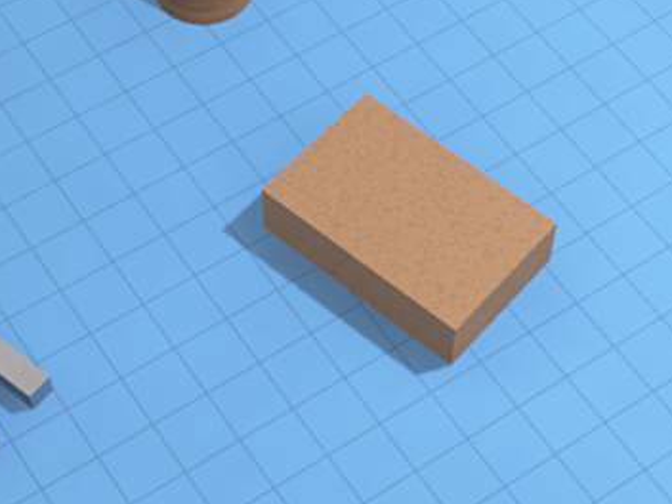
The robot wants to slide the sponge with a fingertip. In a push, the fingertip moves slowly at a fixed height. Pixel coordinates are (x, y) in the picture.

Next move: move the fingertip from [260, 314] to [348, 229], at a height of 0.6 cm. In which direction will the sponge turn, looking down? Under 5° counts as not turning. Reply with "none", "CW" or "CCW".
CW
